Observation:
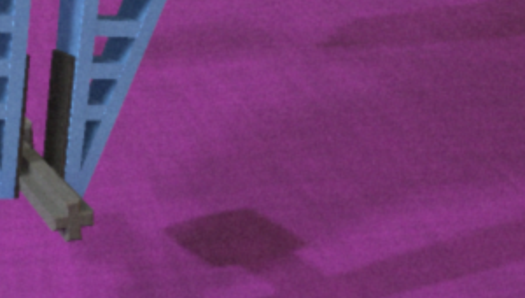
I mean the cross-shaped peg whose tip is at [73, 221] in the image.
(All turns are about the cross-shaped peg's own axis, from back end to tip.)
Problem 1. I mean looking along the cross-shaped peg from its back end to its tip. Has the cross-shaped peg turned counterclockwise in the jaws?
No
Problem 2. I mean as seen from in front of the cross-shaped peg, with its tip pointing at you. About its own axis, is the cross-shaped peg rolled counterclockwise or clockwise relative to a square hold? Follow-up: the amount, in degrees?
Counterclockwise, 9 degrees
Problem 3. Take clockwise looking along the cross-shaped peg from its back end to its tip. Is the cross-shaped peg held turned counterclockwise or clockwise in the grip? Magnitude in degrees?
Clockwise, 9 degrees
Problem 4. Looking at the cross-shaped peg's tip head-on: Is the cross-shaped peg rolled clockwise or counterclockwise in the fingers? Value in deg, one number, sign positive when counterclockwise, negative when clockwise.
9
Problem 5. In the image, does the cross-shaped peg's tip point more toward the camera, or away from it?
Toward
